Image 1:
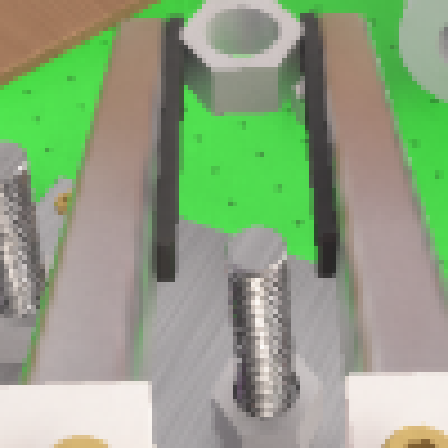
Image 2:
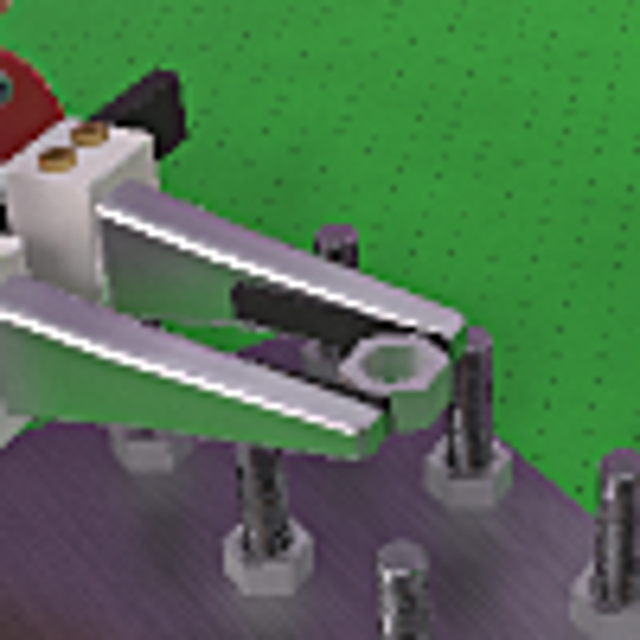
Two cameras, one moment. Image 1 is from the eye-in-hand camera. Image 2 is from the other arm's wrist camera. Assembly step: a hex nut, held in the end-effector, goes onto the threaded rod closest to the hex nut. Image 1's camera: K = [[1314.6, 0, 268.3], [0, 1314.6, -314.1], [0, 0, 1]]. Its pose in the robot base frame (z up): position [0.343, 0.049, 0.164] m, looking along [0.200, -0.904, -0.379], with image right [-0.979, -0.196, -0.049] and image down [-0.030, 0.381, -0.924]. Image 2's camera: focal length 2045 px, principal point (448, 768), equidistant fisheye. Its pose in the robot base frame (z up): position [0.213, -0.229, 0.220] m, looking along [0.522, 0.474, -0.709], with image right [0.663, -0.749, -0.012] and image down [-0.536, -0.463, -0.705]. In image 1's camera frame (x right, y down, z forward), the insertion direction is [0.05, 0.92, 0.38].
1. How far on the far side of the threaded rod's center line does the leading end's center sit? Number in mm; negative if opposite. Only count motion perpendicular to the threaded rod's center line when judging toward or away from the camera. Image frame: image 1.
+0.1
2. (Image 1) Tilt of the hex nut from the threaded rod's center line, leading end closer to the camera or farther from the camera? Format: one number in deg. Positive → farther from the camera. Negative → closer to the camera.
+1
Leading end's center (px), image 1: (242, 78)
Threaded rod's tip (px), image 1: (256, 248)
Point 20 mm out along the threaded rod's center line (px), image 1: (247, 121)
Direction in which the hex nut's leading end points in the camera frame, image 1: [0.01, 0.92, 0.40]
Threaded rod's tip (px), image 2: (401, 557)
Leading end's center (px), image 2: (397, 404)
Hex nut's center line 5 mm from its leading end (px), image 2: (395, 374)
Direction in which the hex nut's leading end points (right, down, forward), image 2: [0.05, 0.69, 0.73]
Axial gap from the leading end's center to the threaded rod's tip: 26.3 mm
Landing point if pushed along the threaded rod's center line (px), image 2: (402, 556)
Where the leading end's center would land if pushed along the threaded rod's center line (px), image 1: (254, 248)
